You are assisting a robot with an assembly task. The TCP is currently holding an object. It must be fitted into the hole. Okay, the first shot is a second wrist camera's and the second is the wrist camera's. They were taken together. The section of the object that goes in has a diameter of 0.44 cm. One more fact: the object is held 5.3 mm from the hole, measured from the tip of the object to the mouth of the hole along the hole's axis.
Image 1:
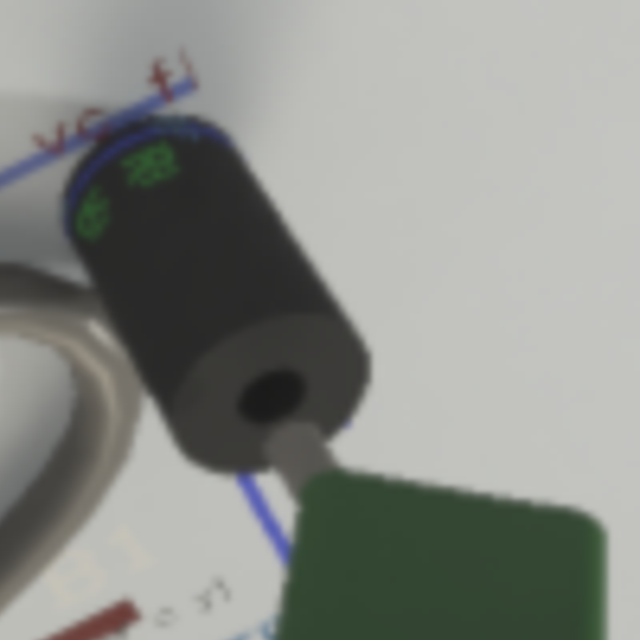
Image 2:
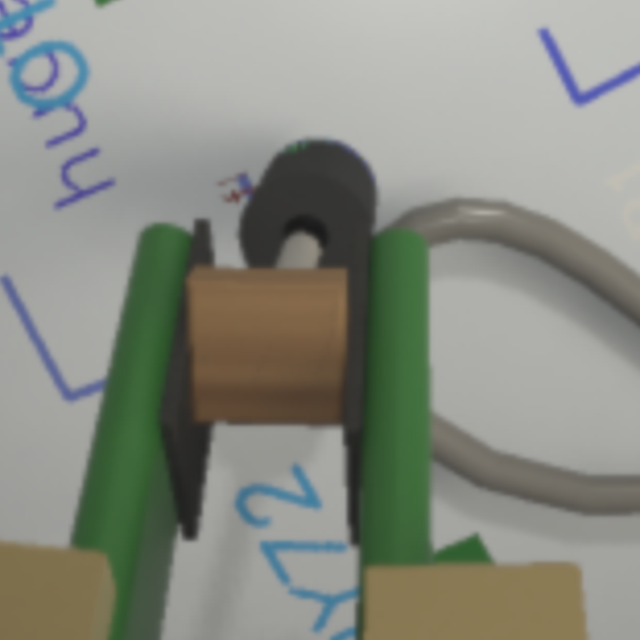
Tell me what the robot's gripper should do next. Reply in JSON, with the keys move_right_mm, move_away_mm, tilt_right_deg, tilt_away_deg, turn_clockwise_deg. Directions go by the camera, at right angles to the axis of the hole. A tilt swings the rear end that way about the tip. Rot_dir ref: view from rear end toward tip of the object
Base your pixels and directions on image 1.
{"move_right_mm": 0.5, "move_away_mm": 0.4, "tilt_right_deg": 0, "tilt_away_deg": 0, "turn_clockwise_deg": 0}
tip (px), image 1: (292, 442)
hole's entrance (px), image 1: (272, 397)
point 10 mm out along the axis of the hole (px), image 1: (325, 483)
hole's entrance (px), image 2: (305, 236)
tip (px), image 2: (301, 250)
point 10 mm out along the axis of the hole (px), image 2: (298, 255)
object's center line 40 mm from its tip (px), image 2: (268, 351)
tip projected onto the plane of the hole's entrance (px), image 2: (304, 240)
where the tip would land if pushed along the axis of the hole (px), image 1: (265, 397)
